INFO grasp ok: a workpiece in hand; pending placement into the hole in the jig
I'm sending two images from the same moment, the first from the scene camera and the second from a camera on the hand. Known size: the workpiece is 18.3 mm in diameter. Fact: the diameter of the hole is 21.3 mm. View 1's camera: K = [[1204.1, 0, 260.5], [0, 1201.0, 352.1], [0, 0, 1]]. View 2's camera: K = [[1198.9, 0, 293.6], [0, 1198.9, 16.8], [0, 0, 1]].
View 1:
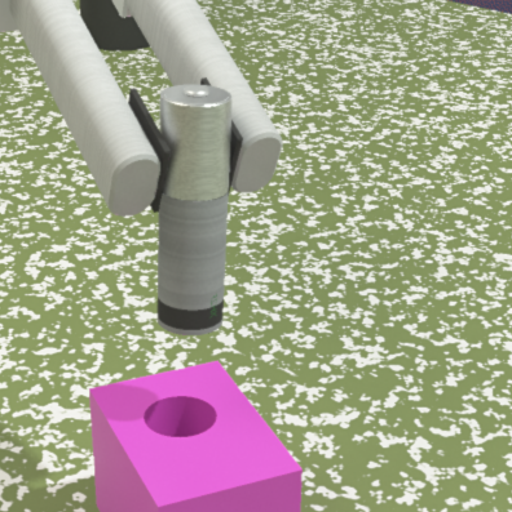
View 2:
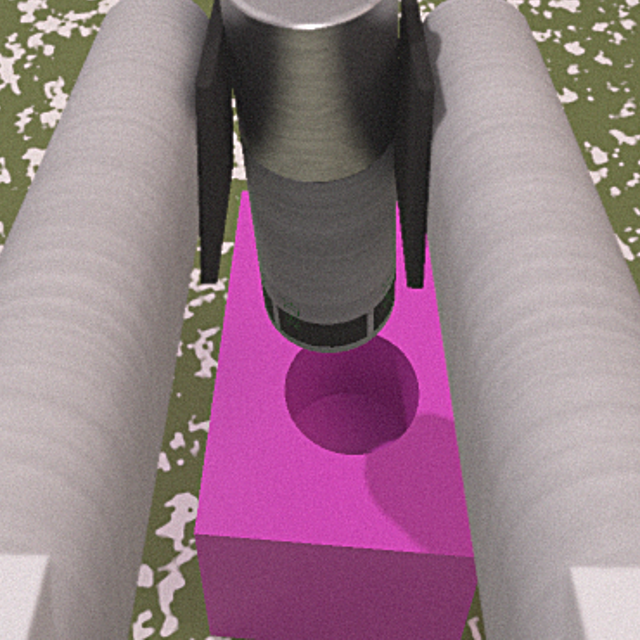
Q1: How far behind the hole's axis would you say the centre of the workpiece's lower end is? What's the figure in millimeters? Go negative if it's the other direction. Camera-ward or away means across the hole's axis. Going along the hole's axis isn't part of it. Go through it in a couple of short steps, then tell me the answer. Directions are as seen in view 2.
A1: View 2: tip at [329, 293], hole at [351, 389]
View 1: tip at [190, 321], hole at [180, 416]
Let g be the gap along the axis, d the offset away from view 2's camera, and s the offset to the right in view 2
s ≈ -4.0 mm
In view 2 it looks 12.5 mm out along the axis: 0.46 g + 0.89 d + 0.02 s = 12.5
In view 1 it looks 26.5 mm out along the axis: 0.82 g - 0.53 d - 0.2 s = 26.5
Solving: g = 30.3 mm, d = -1.5 mm
Answer: -1.5
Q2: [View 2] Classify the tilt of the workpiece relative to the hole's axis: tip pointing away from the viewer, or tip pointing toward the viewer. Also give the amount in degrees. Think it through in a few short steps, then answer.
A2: Tip at [329, 293]
50 mm back along its center line: [313, 57]
If it were straight, that would be at [337, 48]
The difference has a component of 9.3 px toward the viewer
At about 6.77 px/mm, that's 9.3 / 6.77 = 1.4 mm
Its upper end leans asin(1.4 / 50) = 2° that way, so its tip points away from the viewer
Answer: away, 2 degrees
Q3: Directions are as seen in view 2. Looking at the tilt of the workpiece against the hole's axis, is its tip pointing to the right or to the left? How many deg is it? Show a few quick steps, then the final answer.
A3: Tip at [329, 293]
50 mm back along its center line: [313, 57]
If it were straight, that would be at [337, 48]
The difference has a component of 23.4 px to the left
At about 9.2 px/mm, that's 23.4 / 9.2 = 2.5 mm
Its upper end leans asin(2.5 / 50) = 3° that way, so its tip points to the right
Answer: right, 3 degrees
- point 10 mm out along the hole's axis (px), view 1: [179, 387]
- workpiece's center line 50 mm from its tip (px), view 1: [194, 150]
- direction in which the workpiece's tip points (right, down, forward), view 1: [-0.05, 0.87, 0.48]
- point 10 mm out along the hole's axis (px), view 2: [353, 358]
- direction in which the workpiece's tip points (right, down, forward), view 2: [0.06, 0.68, 0.73]
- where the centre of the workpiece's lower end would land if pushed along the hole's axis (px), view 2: [326, 396]
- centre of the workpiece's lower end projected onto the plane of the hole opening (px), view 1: [191, 410]
